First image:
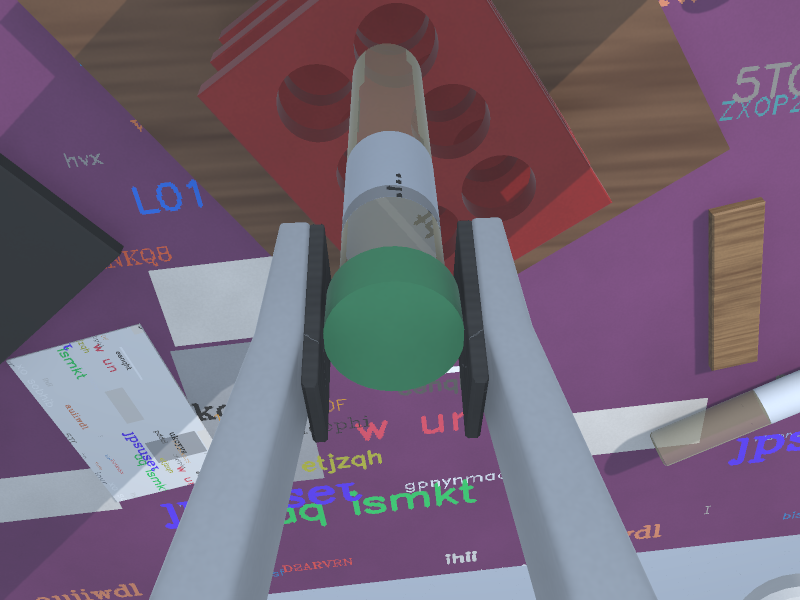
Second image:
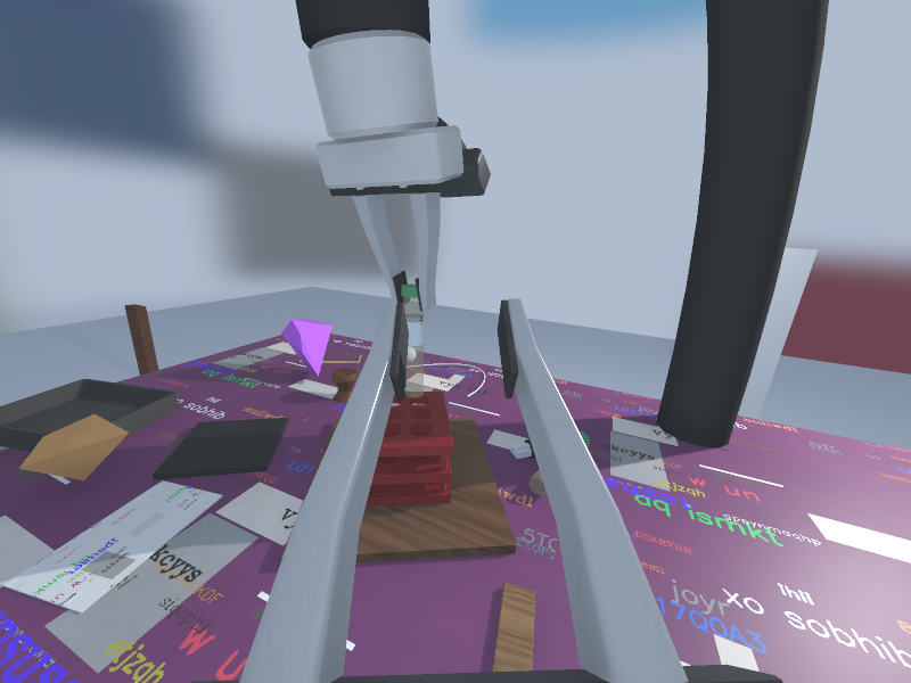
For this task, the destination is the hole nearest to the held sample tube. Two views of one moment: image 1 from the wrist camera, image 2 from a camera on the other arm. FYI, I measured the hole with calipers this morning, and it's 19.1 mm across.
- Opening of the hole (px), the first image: (396, 46)
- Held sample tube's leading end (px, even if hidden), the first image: (387, 76)
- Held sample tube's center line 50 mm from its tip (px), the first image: (389, 184)
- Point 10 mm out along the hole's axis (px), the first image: (398, 62)
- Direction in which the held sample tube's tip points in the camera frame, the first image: [-0.02, -0.61, 0.79]
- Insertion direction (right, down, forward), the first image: [-0.06, -0.60, 0.80]
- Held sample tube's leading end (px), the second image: (414, 394)
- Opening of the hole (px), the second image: (419, 400)
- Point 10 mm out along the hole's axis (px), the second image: (420, 389)
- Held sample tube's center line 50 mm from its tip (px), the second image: (414, 337)
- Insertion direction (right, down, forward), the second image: [-0.06, 0.95, 0.30]
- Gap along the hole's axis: 6.5 mm
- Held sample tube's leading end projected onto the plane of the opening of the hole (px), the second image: (414, 401)
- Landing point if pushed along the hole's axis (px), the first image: (385, 65)
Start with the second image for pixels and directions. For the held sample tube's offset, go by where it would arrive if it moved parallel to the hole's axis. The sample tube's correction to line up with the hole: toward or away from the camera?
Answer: Away
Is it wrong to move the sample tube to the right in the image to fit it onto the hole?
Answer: No
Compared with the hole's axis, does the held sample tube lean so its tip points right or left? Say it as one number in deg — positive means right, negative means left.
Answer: 2
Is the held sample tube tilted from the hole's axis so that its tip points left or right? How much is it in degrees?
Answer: Right, 2°
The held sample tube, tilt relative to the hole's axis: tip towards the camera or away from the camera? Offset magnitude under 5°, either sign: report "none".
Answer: none
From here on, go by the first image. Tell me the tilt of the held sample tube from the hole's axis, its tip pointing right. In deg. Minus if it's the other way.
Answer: 2
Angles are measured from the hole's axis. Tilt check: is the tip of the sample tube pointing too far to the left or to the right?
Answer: right
